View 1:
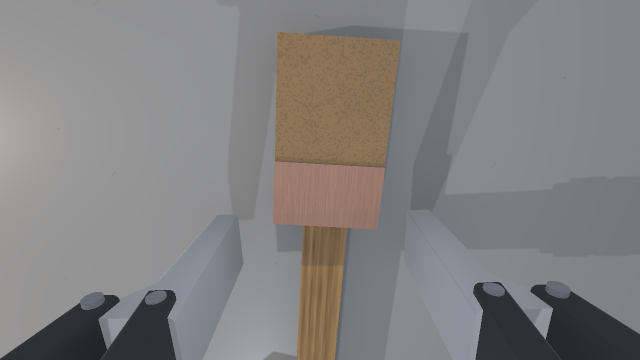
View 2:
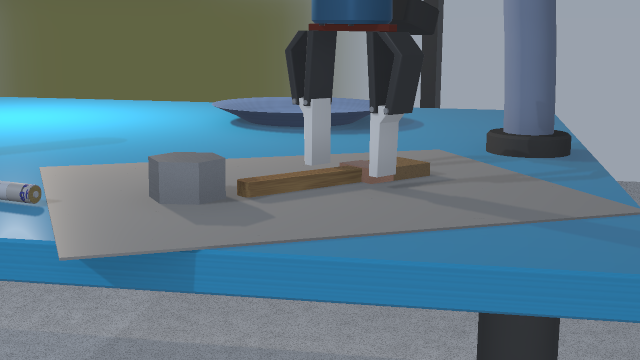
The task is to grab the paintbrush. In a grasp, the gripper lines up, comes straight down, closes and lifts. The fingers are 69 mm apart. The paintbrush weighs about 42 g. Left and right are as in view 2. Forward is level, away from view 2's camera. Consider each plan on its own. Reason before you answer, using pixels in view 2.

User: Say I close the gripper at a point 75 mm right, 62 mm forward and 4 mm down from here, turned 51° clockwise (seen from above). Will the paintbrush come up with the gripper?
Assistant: Open fingertips: [426, 169] and [427, 157]
Their height above the table: 6 mm
Way in: a finger hits the paintbrush at [414, 163].
Answer: No.

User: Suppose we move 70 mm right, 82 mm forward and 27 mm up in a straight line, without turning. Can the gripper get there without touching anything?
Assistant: Path of the gripper's tip: [348, 169] to [419, 127]
Height above the table: 11 mm to 37 mm
Nothing is in the way.
Answer: Yes.

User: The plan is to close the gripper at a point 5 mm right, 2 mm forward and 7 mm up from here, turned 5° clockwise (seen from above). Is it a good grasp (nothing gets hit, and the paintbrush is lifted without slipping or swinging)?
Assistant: Open fingertips: [329, 156] and [381, 166]
Their height above the table: 17 mm
Way in: clear.
Between the pads: nothing. They close 4 mm short of it.
Answer: No

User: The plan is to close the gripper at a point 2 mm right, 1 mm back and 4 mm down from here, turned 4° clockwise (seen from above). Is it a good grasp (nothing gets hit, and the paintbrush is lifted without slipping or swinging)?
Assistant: Open fingertips: [325, 168] and [378, 179]
Their height above the table: 7 mm
Way in: clear.
The fingers overlap it by 6 mm from their tips.
Width at the pads: 41 mm
Once gripped, the pads press on it head-on.
Weight: about 42 g
Center of mass: [350, 174], 3 mm horizontally from the middle of where it's gripped
The pads can hold that.
Answer: Yes

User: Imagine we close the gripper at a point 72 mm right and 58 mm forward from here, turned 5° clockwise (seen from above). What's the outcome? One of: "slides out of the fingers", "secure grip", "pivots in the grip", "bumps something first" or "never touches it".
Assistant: Open fingertips: [398, 154] and [451, 164]
Their height above the table: 11 mm
Way in: clear.
Between the pads: nothing. They close 3 mm to the side of it.
Answer: never touches it

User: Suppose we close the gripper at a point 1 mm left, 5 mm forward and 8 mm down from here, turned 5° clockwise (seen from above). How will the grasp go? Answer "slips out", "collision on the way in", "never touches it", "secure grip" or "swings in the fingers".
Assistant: Open fingertips: [322, 171] and [373, 183]
Their height above the table: 2 mm
Way in: clear.
The fingers overlap it by 11 mm from their tips.
Width at the pads: 41 mm
Once gripped, the pads press on it head-on.
Weight: about 42 g
Center of mass: [350, 174], 4 mm horizontally from the middle of where it's gripped
The pads can hold that.
Answer: secure grip
